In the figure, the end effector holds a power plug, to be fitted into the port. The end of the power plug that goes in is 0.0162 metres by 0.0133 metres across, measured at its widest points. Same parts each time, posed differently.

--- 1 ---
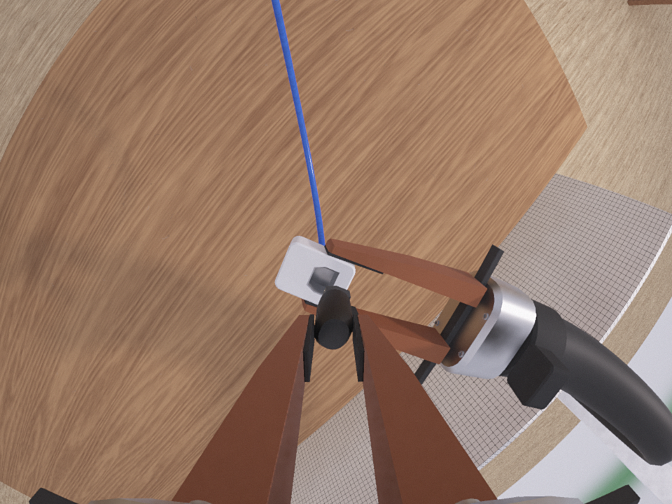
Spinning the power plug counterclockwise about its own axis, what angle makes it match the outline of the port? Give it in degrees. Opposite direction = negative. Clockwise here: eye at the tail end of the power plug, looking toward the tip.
-2

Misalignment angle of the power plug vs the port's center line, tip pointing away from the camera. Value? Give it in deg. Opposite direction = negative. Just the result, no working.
7

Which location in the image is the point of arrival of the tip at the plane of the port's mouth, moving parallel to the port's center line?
[333, 290]

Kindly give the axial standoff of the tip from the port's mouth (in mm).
12.3

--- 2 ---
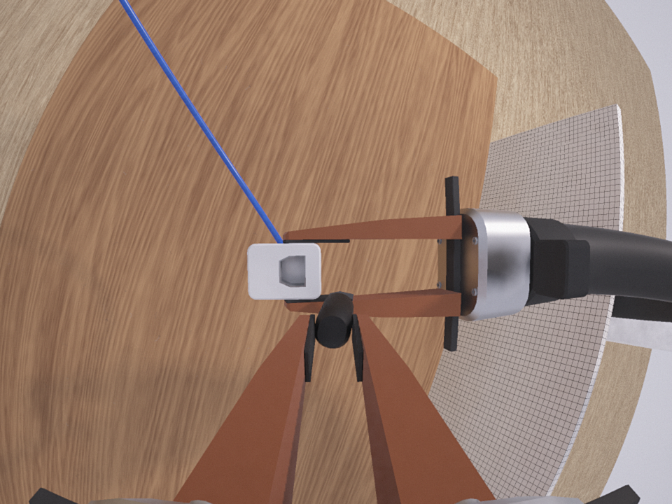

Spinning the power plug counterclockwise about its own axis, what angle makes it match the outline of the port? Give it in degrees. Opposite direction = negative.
12

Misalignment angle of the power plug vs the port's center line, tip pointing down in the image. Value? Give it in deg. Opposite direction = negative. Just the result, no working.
-3

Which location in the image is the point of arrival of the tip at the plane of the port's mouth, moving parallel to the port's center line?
[338, 304]

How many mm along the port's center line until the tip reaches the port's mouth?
Unclear when looking along the axis: probably 0 to 13 mm. A look from the side would settle it.

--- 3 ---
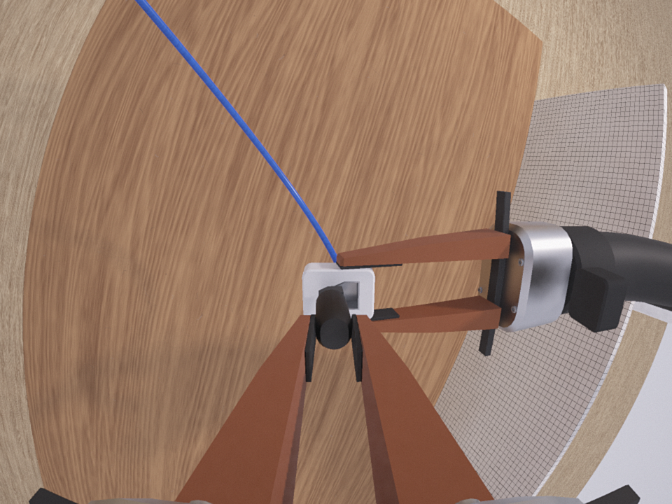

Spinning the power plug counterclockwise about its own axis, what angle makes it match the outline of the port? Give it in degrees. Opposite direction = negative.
0

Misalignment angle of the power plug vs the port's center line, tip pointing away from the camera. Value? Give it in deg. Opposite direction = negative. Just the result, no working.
4

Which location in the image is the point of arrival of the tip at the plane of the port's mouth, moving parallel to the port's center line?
[330, 296]

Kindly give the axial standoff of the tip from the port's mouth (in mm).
5.7

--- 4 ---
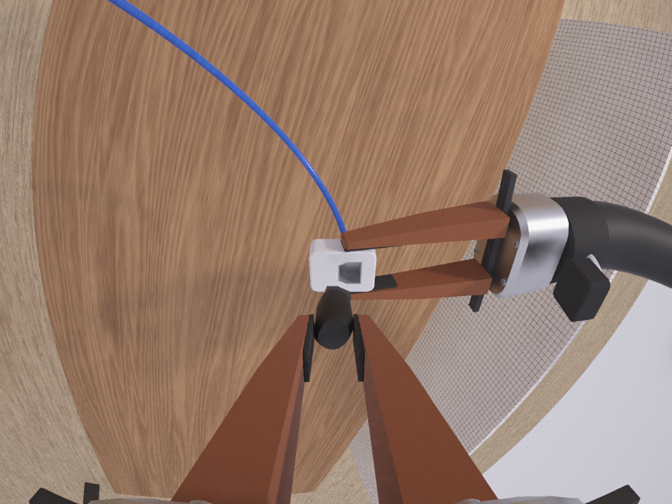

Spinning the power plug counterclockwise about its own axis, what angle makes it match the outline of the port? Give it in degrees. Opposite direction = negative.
25

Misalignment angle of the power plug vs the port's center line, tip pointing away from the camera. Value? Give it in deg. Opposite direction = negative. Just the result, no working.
24

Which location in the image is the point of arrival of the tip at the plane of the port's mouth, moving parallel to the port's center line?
[333, 269]

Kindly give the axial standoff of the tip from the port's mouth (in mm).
28.8

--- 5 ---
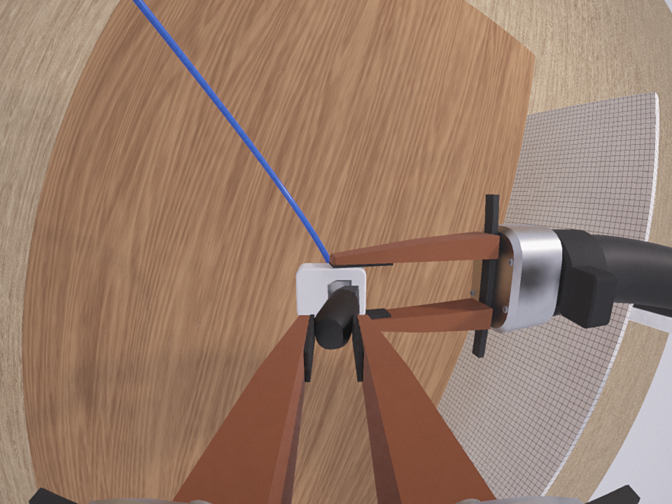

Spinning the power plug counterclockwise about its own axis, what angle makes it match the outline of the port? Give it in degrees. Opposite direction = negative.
-3

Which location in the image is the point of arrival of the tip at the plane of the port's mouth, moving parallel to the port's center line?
[346, 292]

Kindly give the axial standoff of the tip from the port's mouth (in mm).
12.5

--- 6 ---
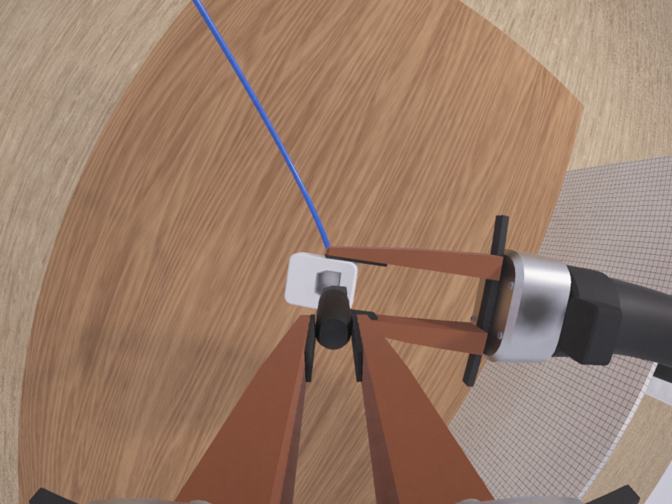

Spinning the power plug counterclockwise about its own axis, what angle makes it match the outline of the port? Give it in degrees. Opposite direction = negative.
-3

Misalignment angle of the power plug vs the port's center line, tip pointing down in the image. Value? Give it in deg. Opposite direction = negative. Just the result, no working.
-7

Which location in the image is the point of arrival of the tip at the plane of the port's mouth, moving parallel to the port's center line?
[336, 294]

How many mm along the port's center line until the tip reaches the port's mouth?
Unclear when looking along the axis: probably 4 to 26 mm. A look from the side would settle it.

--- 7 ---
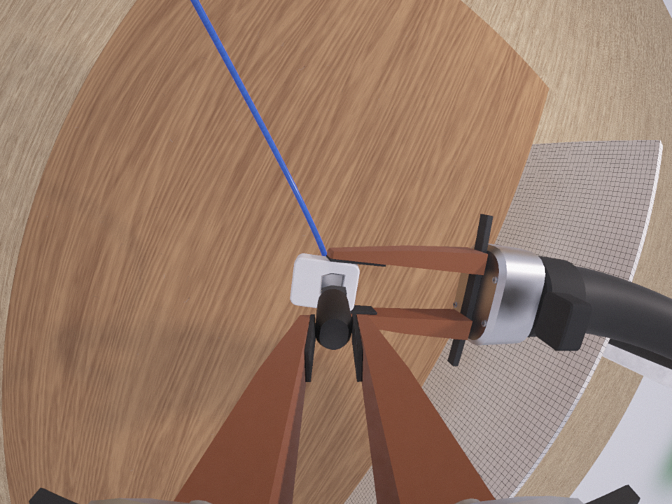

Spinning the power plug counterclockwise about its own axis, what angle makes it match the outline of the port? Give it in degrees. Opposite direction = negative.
0

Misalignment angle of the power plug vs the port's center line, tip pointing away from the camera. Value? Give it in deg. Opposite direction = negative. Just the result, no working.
0

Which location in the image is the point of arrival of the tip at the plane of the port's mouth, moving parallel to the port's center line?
[331, 286]

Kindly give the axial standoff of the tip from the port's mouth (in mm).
26.0

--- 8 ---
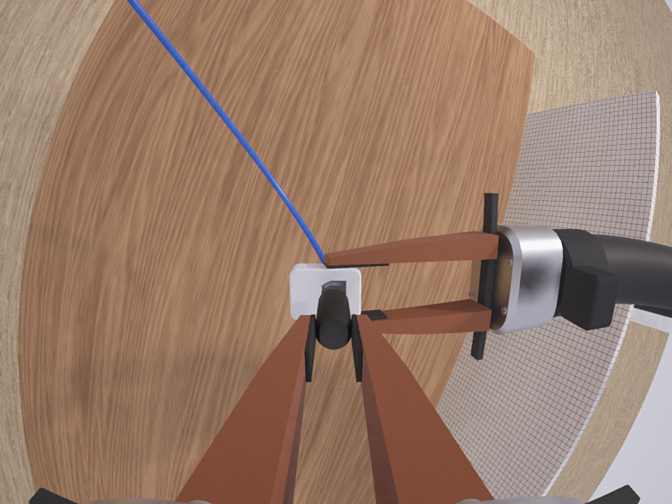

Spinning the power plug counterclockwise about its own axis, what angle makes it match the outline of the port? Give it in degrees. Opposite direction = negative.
0

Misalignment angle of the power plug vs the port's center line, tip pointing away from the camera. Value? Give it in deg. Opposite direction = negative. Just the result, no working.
0

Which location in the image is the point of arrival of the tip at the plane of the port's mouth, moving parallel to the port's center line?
[333, 295]

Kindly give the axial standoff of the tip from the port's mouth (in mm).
6.8
